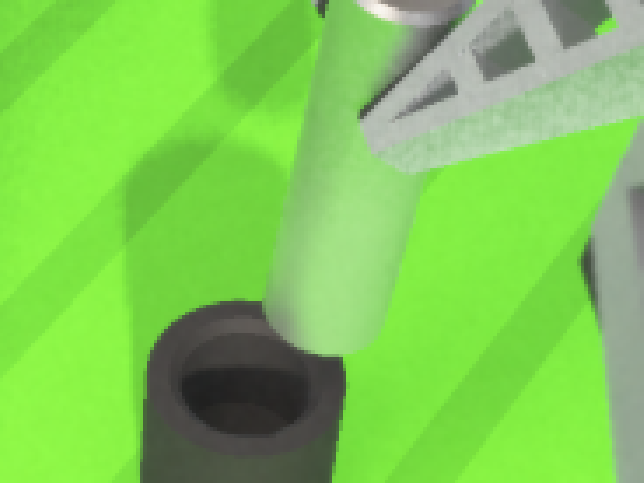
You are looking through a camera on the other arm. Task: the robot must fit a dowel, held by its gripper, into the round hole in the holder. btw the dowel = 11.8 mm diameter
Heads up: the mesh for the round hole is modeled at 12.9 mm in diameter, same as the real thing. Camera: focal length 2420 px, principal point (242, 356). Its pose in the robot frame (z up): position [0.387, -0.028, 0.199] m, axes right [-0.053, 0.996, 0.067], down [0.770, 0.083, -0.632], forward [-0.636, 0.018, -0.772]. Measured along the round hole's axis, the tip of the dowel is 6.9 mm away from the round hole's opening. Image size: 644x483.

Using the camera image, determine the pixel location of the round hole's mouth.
(246, 376)
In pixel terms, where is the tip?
(323, 311)
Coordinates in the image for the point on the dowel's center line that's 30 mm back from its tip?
(380, 87)
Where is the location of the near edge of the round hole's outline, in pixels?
(239, 428)
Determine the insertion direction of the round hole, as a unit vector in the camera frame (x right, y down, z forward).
[-0.07, 0.63, 0.77]
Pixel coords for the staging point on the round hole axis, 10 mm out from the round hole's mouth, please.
(254, 309)
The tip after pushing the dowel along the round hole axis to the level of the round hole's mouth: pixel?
(316, 357)
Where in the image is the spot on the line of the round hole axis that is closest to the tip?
(251, 331)
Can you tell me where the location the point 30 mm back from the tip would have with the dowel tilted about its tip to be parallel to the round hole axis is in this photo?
(355, 85)
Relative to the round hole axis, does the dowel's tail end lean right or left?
Right
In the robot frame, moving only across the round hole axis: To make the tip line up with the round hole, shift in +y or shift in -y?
-y
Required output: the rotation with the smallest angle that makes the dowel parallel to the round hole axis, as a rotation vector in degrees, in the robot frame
[4, 0, 0]
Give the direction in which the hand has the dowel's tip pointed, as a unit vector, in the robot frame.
[0.00, -0.07, -1.00]
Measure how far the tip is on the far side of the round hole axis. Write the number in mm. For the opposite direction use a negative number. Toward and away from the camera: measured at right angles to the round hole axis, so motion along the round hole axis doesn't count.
+3.5
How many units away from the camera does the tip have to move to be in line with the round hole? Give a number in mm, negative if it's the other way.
-3.5
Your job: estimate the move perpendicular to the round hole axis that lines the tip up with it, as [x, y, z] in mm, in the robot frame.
[3.1, -6.7, 0.0]
